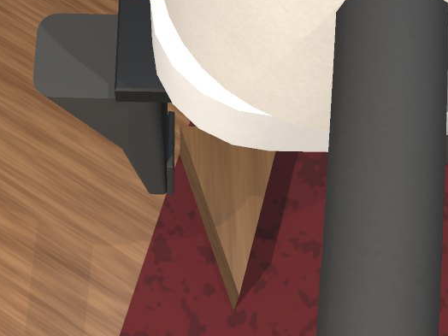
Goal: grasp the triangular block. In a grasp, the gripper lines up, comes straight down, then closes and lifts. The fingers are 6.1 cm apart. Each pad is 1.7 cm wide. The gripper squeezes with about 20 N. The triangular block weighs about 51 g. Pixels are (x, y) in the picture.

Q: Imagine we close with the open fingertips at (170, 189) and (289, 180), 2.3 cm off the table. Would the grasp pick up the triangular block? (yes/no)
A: yes
